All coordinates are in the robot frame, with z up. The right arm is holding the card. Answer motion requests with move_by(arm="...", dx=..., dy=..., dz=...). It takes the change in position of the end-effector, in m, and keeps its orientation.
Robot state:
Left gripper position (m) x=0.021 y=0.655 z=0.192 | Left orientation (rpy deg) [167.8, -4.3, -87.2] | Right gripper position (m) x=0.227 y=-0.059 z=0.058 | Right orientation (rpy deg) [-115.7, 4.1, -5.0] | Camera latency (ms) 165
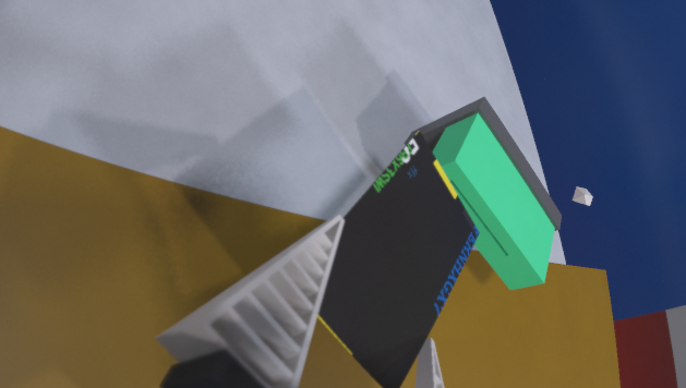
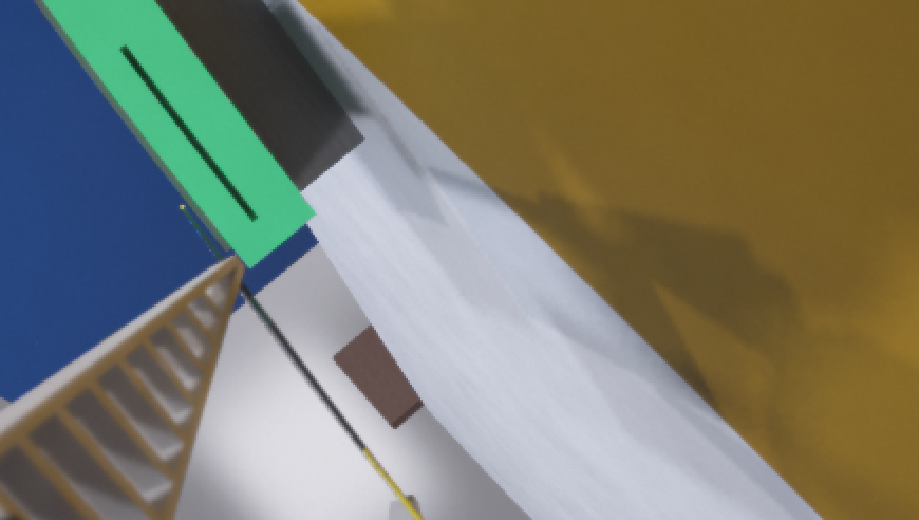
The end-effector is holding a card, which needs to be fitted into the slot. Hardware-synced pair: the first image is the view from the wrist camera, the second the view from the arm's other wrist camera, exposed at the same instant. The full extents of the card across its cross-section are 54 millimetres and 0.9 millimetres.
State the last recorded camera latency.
165 ms

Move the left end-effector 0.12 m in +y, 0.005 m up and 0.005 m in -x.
move_by(arm="left", dx=-0.005, dy=0.120, dz=0.005)
